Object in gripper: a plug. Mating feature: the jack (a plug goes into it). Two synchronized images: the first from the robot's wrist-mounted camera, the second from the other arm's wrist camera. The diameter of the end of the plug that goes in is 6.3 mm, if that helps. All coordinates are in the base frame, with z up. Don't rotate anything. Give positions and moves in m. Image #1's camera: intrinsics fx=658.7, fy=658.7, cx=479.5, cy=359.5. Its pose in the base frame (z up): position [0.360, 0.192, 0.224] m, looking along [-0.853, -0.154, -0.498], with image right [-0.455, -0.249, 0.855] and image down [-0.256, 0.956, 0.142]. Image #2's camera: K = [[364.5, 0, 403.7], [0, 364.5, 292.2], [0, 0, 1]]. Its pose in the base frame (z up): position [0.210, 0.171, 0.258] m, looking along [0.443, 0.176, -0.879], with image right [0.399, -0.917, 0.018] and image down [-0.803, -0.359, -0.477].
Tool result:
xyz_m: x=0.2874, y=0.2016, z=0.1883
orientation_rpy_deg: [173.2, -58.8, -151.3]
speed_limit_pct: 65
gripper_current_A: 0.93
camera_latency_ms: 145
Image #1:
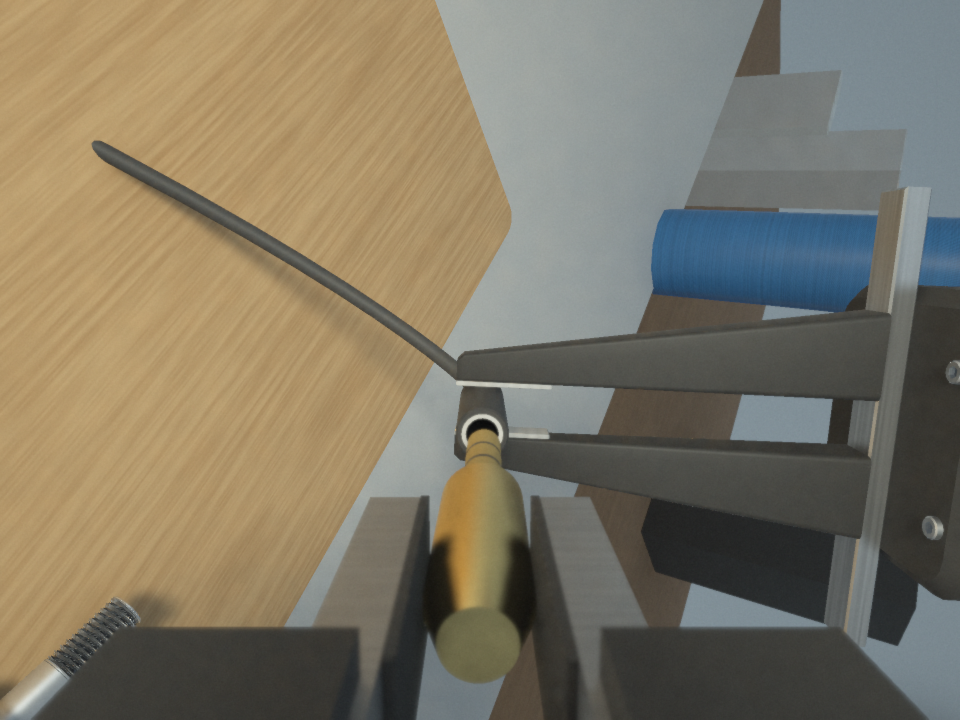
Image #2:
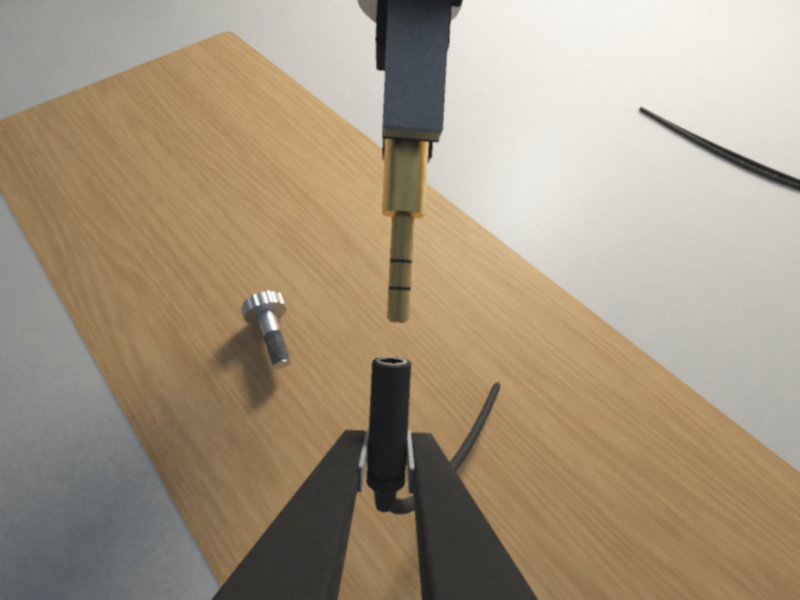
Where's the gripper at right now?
x=0.2874, y=0.2016, z=0.1883
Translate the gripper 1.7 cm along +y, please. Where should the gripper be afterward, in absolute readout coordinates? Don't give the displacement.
x=0.2874, y=0.2186, z=0.1883
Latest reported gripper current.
0.93 A
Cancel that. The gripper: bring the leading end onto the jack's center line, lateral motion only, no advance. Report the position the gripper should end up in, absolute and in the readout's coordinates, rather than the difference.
x=0.2871, y=0.2027, z=0.1881
